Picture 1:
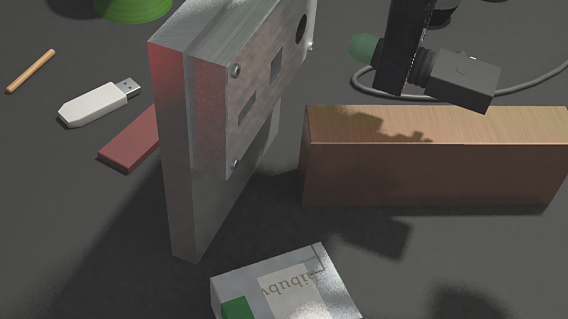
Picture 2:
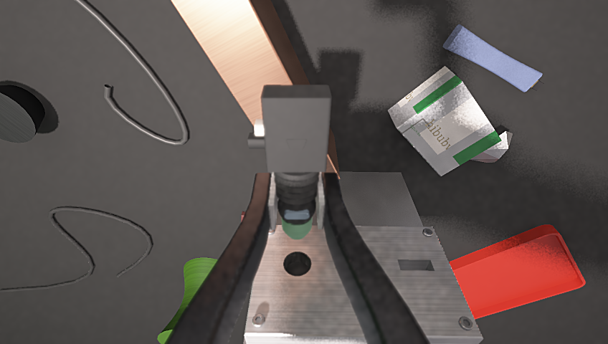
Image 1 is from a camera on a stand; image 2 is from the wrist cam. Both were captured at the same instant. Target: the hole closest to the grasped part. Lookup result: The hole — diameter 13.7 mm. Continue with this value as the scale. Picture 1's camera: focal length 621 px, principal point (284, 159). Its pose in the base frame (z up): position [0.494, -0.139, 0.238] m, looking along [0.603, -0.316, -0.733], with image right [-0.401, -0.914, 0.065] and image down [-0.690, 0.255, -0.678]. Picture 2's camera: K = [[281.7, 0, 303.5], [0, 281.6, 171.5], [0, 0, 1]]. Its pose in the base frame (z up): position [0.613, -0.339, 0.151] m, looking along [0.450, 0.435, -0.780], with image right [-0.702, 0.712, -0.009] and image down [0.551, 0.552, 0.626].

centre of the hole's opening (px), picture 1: (301, 29)
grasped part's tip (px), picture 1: (351, 43)
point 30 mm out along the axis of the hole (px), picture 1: (362, 47)
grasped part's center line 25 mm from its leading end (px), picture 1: (403, 61)
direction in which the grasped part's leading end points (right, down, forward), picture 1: [-0.92, -0.35, 0.18]
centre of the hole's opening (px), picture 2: (297, 263)
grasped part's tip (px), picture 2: (296, 232)
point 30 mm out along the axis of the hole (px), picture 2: (297, 224)
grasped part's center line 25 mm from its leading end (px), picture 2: (296, 190)
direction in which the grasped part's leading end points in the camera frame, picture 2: [-0.01, 0.81, 0.59]
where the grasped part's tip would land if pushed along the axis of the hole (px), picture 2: (297, 263)
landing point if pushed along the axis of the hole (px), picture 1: (301, 29)
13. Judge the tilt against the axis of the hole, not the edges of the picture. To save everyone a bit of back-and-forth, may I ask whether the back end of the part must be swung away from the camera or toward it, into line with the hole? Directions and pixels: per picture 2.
Toward
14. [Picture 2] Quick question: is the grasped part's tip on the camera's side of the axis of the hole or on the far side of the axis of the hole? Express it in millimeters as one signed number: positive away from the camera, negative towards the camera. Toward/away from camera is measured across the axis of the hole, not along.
0
